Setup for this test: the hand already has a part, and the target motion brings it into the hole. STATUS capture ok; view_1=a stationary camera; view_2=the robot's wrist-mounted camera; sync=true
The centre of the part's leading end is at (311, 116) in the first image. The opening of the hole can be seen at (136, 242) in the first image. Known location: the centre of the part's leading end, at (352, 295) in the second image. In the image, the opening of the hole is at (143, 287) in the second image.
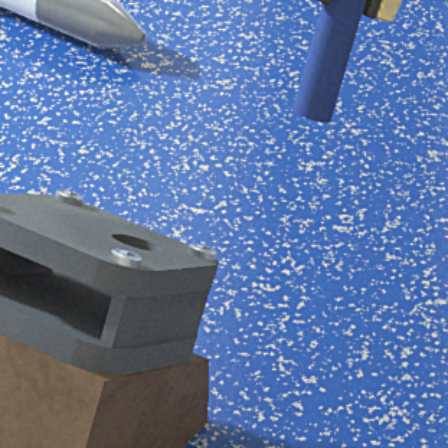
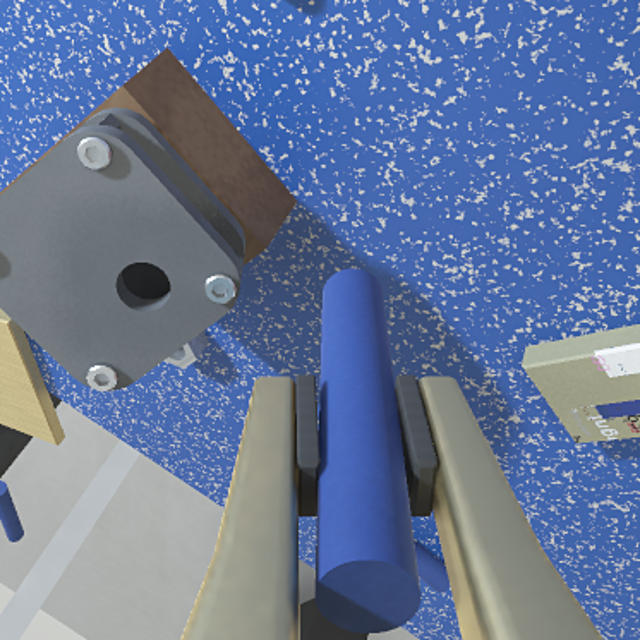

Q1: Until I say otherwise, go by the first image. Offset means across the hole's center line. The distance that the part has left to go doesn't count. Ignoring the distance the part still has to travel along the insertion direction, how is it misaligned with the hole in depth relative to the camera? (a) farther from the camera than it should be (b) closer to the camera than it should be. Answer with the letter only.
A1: a
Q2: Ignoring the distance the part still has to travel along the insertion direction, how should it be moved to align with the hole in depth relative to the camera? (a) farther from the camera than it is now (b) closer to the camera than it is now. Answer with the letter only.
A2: b
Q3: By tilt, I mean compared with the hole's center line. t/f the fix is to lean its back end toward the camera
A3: false
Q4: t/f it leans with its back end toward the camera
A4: true
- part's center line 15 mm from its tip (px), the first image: (329, 52)
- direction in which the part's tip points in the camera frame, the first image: [-0.27, 0.90, 0.35]
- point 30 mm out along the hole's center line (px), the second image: (110, 363)
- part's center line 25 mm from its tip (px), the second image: (357, 396)
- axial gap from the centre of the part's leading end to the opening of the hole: 34.2 mm
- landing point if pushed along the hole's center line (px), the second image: (337, 219)
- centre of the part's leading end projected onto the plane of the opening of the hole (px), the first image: (268, 256)
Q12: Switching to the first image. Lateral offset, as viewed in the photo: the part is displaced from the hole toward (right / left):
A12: Right
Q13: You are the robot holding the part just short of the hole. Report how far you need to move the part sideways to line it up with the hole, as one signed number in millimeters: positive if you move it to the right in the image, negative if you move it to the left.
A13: -29.4 mm
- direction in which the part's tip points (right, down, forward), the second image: [0.06, -0.42, 0.90]
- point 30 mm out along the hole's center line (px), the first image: (174, 108)
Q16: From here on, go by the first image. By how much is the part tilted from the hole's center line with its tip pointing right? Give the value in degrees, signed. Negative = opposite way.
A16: 1
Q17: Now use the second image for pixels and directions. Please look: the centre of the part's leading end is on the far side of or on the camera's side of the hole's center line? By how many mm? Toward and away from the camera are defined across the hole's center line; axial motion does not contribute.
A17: 21.0 mm to the camera's side
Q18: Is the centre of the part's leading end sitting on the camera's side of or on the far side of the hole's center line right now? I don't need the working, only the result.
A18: camera's side
